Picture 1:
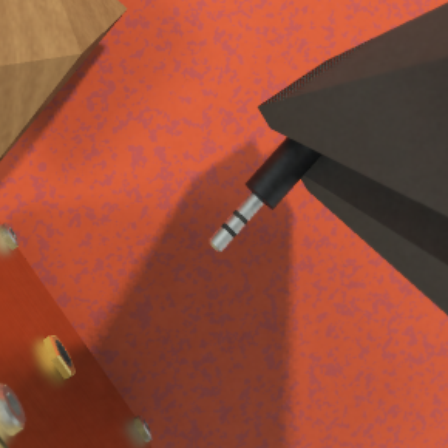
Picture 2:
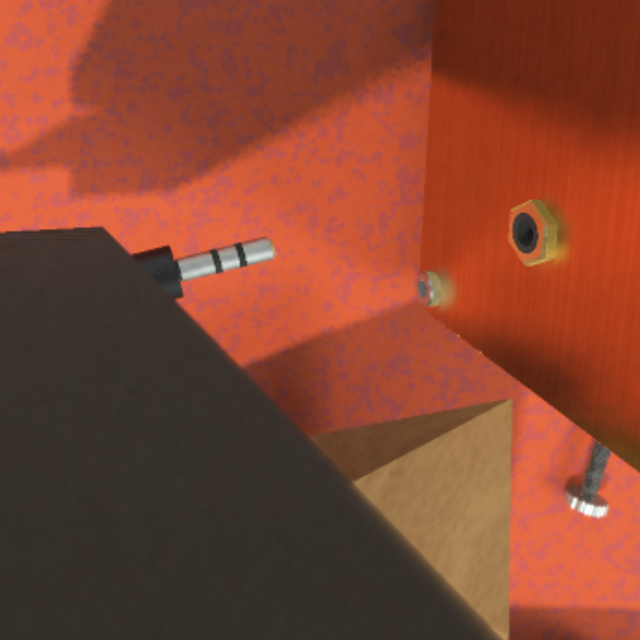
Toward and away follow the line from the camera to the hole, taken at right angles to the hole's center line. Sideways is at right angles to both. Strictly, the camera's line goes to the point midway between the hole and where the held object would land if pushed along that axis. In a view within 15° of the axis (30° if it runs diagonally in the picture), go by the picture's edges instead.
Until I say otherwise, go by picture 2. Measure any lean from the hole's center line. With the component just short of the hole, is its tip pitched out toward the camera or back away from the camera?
Out toward the camera

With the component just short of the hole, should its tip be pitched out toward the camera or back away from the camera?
Back away from the camera

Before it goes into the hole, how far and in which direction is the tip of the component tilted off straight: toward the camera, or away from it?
7° toward the camera

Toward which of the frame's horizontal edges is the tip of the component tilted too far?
Toward the top edge
